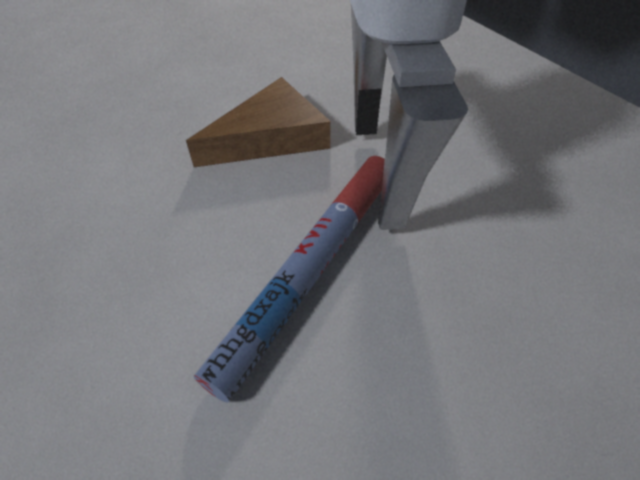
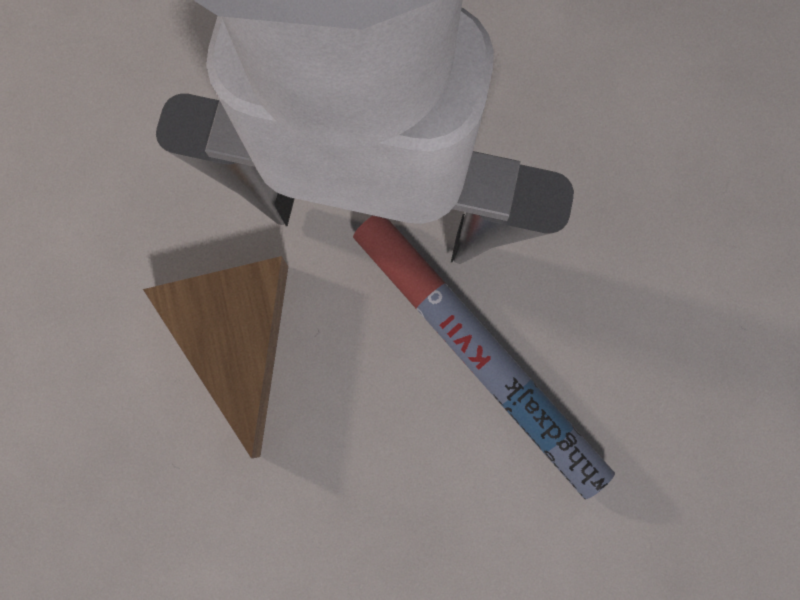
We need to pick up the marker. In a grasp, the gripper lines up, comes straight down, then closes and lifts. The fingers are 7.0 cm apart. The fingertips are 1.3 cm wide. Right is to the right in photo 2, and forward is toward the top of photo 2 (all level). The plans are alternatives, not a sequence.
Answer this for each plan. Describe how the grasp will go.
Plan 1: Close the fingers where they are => It slips out as the fingers close.
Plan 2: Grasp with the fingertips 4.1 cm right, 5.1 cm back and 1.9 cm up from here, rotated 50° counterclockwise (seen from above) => The fingers miss it, and close on air.
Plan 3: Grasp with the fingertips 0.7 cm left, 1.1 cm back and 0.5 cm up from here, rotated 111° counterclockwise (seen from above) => A finger catches its edge, and pushes it aside.
